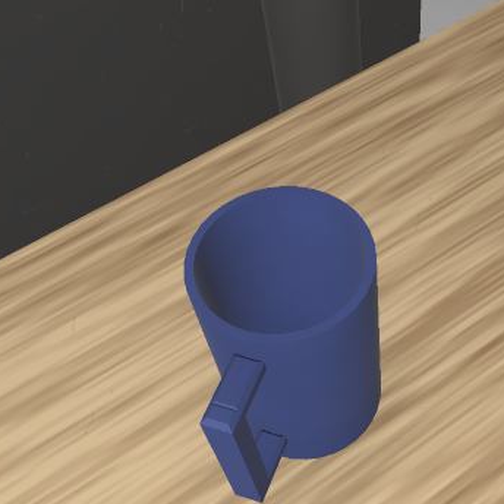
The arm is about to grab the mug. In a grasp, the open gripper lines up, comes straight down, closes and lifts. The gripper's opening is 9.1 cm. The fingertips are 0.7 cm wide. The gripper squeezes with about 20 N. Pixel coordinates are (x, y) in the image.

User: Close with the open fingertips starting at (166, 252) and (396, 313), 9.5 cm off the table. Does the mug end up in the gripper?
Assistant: Yes.
